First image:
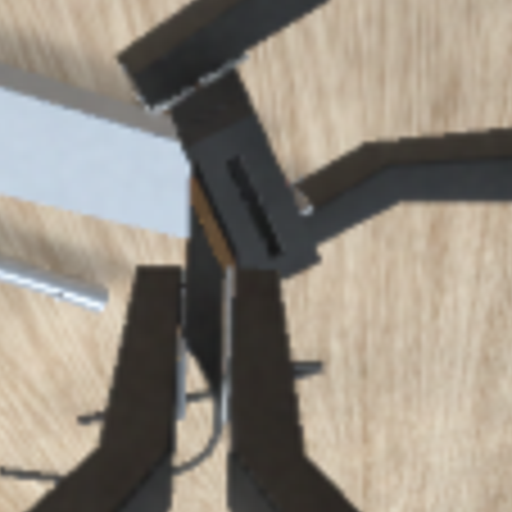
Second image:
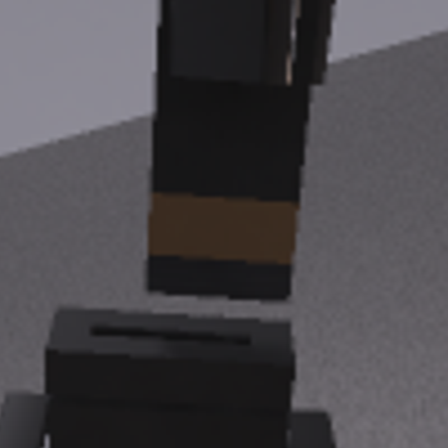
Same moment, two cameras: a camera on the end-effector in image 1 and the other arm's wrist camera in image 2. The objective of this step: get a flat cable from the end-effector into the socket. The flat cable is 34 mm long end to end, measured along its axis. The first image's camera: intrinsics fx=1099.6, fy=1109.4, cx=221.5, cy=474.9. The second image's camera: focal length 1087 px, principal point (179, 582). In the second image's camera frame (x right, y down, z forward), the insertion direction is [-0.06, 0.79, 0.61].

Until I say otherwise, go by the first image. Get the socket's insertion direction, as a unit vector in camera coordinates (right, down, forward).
[-0.18, -0.68, 0.72]
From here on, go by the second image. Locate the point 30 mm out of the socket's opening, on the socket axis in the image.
(191, 12)
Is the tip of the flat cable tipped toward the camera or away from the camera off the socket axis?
Toward
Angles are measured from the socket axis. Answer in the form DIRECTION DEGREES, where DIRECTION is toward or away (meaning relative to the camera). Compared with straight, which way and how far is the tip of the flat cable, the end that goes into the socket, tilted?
toward 11.7
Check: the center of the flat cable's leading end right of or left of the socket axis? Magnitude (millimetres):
Right, 4 mm
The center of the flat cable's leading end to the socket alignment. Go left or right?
Left
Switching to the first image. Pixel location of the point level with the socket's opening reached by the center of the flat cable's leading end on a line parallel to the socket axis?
(211, 198)
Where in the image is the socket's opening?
(256, 209)
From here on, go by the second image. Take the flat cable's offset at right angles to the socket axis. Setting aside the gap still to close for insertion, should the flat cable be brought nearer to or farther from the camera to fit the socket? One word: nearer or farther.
nearer
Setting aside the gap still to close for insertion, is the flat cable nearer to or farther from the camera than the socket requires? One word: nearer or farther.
farther
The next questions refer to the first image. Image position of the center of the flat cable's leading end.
(214, 207)
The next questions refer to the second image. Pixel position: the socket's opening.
(172, 334)
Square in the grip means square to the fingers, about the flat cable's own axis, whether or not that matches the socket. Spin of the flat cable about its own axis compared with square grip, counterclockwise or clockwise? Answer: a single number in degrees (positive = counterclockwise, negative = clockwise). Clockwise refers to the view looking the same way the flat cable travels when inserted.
23.4
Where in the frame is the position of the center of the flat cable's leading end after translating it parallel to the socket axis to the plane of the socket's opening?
(215, 318)
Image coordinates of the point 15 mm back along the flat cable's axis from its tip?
(228, 144)
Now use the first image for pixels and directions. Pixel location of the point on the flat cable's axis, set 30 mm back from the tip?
(210, 363)
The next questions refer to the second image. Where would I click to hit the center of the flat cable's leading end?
(217, 297)
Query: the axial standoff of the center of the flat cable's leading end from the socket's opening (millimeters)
2 mm
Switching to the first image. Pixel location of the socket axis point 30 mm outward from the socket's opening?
(307, 342)
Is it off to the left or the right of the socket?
left
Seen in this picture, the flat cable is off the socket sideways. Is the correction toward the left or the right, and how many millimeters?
Toward the right, 5 mm
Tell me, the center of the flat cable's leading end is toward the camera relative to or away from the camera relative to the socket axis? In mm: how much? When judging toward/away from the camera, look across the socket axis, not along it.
Toward, 4 mm
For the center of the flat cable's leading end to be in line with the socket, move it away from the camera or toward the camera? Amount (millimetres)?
Away, 4 mm
